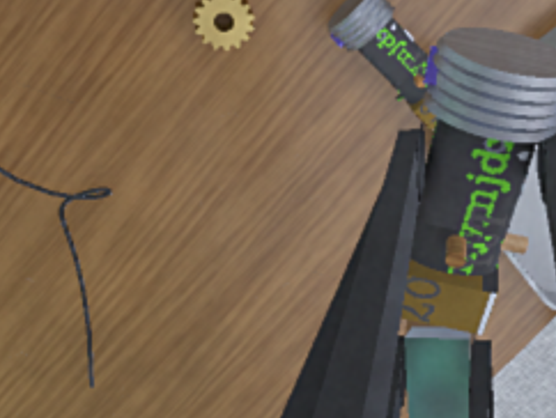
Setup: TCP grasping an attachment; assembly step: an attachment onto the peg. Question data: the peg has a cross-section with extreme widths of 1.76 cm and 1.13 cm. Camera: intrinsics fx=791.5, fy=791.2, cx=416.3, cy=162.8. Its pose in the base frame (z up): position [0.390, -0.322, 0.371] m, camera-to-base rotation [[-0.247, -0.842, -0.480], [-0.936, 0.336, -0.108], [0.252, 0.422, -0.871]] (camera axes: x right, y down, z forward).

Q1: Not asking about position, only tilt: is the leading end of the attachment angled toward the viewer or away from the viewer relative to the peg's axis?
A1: away
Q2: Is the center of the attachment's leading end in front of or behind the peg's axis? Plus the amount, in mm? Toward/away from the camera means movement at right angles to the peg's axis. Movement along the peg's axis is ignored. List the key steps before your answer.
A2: Leading end at x=436, y=299, peg at x=437, y=319
Gap along the axis ≈ 9.5 mm
Pushed straight on, it lands at x=437, y=329
Its miss has a component of 9.2 px toward the viewer
Scale that way ≈ 2.13 px/mm
Offset = 9.2 / 2.13 = 4.3 mm
Answer: in front, 4.3 mm
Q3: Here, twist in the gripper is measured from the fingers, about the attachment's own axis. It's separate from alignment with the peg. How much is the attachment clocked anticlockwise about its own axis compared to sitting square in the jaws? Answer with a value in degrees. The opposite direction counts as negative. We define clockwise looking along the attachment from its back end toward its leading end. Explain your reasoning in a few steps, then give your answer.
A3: Across its leading end, its midline runs from x=388, y=288 to x=484, y=309
Square in the fingers, that would run from x=388, y=289 to x=484, y=308
So it's rolled about 1° clockwise
Answer: -1
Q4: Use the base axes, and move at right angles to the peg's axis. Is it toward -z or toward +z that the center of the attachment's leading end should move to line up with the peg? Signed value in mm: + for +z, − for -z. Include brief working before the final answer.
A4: Move to the right ≈ 0.2 mm, along [-0.21, -0.94, 0.26]
Move away from the viewer ≈ 4.3 mm, along [-0.11, -0.24, -0.97]
z: 0.2 × 0.26 + 4.3 × -0.97 = -4.1 mm
Answer: -4.1
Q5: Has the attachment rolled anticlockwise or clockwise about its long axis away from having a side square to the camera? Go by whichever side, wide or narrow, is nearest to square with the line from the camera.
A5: anticlockwise
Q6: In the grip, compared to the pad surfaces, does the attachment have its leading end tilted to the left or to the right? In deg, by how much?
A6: left, 14°
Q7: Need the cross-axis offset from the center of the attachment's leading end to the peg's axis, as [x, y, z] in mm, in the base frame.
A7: [-0.5, -1.2, -4.1]
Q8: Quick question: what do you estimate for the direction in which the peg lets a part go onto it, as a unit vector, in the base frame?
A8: [-0.97, 0.23, 0.06]
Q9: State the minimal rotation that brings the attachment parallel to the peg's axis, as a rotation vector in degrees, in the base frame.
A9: [4, 14, 10]
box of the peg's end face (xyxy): [412, 312, 463, 327]
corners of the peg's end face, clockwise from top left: x=414, y=312, x=463, y=312, x=462, y=327, x=412, y=327
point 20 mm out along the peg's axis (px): x=435, y=256
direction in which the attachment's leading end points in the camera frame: [-0.20, 0.80, 0.56]
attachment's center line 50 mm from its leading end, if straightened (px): x=430, y=121
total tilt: 18°
